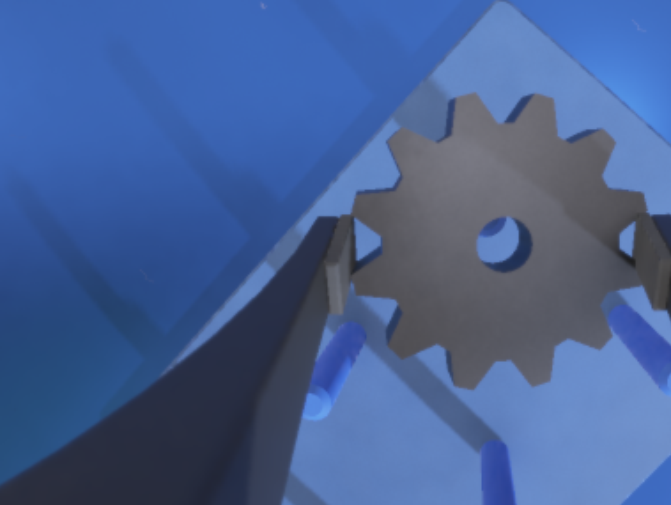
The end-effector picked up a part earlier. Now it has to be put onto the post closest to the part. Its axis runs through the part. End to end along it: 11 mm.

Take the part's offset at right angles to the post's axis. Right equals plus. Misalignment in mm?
1.1 mm

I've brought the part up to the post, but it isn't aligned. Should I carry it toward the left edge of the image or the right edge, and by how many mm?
The left edge, 1.1 mm

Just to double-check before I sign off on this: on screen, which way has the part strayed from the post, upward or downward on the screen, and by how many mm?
Downward, 2.4 mm

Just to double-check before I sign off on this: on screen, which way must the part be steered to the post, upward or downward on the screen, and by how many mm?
Upward, 2.4 mm

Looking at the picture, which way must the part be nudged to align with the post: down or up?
Up

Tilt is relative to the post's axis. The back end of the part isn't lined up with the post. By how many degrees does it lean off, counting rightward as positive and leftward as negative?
+8°

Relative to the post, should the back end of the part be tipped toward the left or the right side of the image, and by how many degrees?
Toward the left side, 8 degrees

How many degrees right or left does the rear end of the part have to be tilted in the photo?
8° left.
